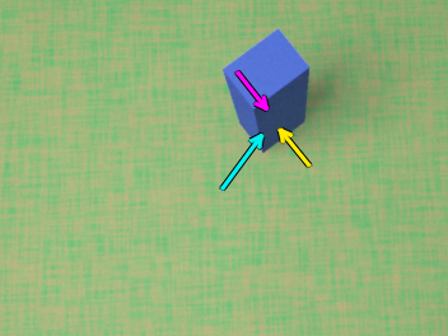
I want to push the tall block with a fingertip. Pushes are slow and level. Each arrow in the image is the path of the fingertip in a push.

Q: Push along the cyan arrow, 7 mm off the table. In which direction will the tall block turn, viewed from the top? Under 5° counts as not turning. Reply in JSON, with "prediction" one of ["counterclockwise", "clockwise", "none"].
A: {"prediction": "none"}
